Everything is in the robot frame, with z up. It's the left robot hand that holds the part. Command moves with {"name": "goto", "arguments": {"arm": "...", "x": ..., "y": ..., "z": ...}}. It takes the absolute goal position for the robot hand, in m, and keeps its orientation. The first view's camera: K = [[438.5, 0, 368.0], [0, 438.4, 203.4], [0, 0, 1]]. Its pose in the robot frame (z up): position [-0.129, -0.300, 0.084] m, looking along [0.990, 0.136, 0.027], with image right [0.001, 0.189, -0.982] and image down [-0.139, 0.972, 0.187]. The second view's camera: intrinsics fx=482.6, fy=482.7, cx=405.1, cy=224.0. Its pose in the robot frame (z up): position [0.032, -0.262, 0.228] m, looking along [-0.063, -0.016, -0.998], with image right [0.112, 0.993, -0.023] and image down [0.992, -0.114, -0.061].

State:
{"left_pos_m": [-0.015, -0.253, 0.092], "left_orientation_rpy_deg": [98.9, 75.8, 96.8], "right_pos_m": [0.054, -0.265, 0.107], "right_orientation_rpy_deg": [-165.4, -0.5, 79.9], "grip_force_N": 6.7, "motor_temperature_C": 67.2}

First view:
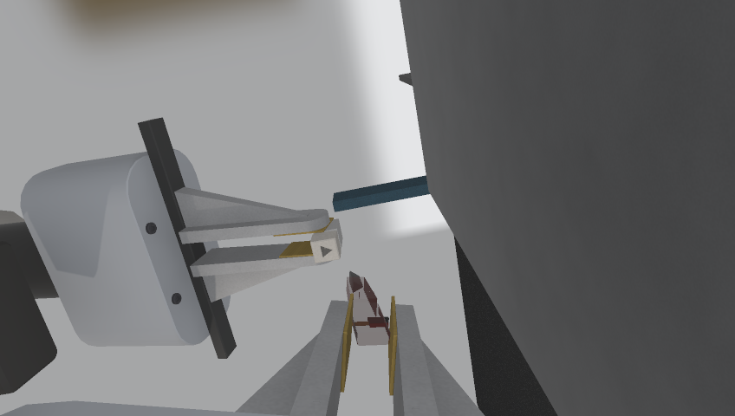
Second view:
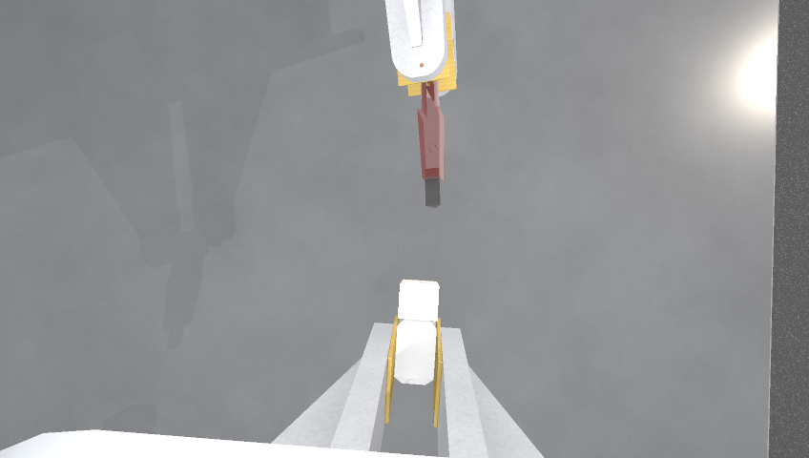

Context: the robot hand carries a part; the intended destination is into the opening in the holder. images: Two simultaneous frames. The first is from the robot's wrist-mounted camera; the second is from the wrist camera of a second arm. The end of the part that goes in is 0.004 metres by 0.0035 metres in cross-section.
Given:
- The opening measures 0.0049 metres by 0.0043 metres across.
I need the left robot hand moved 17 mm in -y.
{"name": "goto", "arguments": {"arm": "left", "x": -0.015, "y": -0.270, "z": 0.092}}
